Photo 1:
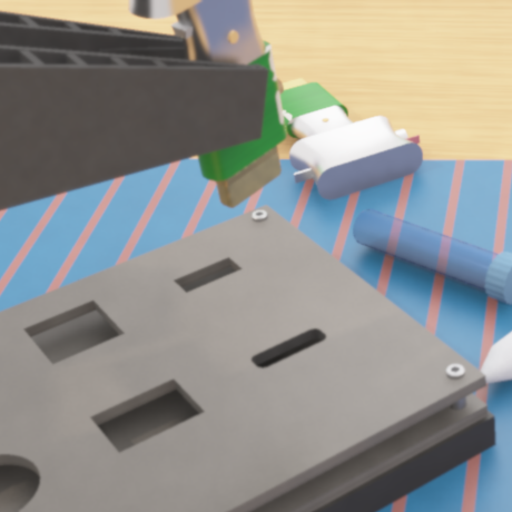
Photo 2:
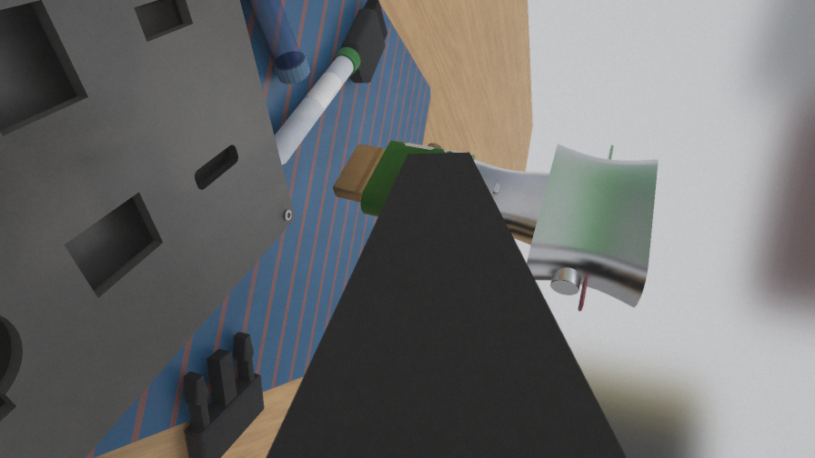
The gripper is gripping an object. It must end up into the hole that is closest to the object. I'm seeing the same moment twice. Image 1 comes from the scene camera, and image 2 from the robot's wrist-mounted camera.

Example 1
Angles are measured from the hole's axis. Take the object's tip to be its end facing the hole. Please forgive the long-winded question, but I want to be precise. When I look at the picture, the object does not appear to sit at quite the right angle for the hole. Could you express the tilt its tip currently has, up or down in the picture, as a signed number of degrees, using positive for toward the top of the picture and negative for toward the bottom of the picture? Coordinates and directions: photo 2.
+4°
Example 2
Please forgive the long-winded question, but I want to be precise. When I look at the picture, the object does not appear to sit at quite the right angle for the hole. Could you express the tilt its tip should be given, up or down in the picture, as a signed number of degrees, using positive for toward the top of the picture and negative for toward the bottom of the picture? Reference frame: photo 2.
-4°
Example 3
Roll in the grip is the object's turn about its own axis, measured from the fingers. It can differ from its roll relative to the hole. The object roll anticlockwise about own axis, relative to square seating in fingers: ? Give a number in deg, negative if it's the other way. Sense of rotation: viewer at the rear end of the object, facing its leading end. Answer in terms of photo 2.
16
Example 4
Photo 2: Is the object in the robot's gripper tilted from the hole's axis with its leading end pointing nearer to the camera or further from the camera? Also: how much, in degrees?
Further, 1°
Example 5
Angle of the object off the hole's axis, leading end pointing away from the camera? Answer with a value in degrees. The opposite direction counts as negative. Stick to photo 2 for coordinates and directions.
1
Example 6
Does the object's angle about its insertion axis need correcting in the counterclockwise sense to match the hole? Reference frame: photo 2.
No.
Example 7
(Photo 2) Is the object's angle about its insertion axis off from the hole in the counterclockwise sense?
Yes.
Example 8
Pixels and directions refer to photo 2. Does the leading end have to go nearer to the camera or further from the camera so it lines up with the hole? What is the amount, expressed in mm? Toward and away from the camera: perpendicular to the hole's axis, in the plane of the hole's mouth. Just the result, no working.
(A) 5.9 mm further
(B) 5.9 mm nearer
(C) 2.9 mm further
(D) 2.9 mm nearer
C
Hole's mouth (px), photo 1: [289, 347]
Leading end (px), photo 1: [251, 188]
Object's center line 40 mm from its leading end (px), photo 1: [221, 39]
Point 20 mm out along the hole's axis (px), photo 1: [278, 285]
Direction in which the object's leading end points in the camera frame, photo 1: [0.04, 0.75, 0.66]
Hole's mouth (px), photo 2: [217, 166]
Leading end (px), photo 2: [347, 169]
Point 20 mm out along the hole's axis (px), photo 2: [271, 173]
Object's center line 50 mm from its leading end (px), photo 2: [523, 204]
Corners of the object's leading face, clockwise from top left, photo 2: [358, 143], [360, 153], [335, 196], [332, 187]
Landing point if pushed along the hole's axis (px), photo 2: [212, 153]
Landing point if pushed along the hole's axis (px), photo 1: [278, 340]
